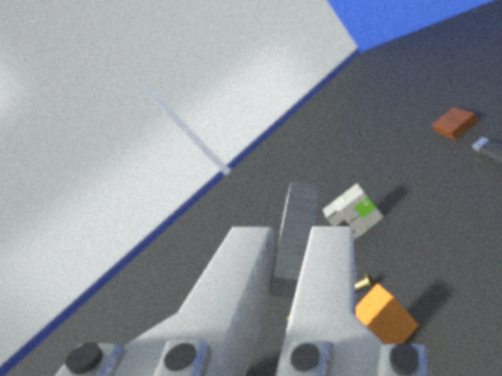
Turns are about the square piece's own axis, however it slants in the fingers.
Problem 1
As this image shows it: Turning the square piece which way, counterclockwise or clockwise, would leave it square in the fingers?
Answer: counterclockwise
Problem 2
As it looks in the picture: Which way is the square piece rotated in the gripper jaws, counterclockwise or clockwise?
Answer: clockwise
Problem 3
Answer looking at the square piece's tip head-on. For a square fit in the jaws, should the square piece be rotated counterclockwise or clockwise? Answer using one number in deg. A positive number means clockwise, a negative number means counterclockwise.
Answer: 18.9
